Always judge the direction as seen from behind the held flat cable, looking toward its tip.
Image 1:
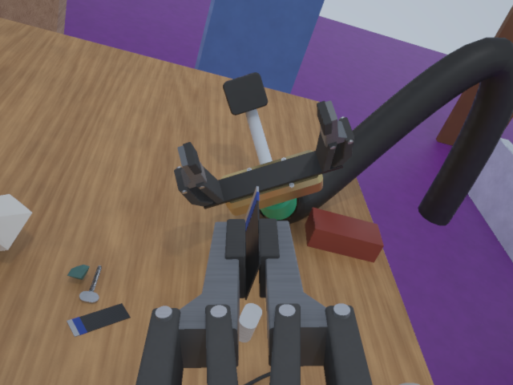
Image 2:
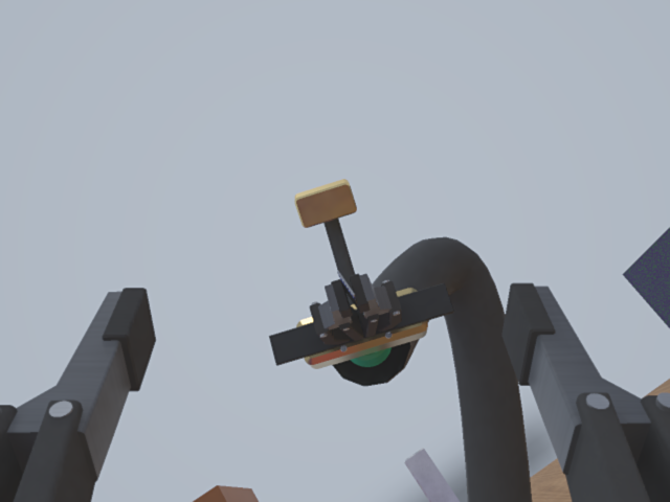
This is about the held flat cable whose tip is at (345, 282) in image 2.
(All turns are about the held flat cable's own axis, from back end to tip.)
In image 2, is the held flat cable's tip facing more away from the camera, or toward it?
Toward
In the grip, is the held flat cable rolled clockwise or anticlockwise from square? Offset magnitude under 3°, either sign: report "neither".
Clockwise
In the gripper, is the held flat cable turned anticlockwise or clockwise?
Clockwise
